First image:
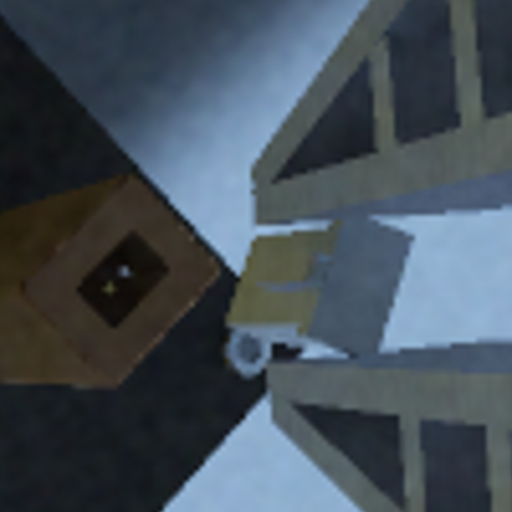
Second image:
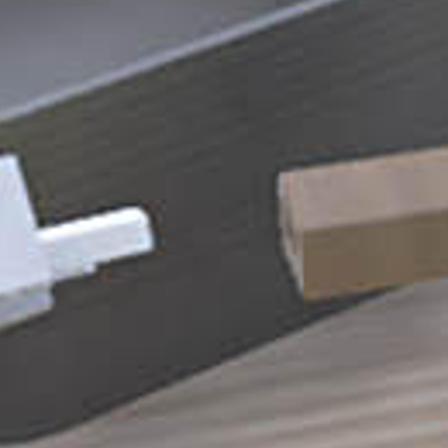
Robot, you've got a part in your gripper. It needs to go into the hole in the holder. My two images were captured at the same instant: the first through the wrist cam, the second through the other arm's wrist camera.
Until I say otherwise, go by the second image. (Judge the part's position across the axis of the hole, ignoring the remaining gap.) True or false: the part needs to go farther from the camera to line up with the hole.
True

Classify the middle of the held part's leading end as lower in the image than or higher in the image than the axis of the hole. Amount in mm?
higher, 4.2 mm

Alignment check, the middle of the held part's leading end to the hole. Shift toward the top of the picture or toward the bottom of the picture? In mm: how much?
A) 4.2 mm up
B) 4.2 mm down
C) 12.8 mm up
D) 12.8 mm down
B

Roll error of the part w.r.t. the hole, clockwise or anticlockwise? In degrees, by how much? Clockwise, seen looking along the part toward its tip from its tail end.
anticlockwise, 26°

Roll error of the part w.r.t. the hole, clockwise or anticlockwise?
anticlockwise

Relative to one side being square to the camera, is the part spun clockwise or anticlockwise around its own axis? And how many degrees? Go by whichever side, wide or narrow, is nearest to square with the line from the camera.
Hard to tell from this view: probably between 31° clockwise and 1° clockwise. I'd look again from closer, or from another side.

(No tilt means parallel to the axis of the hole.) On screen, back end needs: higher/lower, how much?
Higher, 4°

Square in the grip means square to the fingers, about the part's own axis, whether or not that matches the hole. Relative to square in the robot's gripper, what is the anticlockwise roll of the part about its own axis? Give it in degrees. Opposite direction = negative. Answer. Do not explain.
-23
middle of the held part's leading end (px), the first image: (265, 290)
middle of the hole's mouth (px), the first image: (123, 279)
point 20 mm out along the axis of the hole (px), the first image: (217, 266)
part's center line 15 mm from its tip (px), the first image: (344, 286)
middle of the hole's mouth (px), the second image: (291, 237)
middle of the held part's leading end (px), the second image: (145, 228)
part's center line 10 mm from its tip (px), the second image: (73, 245)
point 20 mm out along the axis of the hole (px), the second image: (147, 260)
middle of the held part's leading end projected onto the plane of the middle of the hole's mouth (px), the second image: (287, 206)
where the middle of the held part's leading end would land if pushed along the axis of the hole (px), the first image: (167, 299)
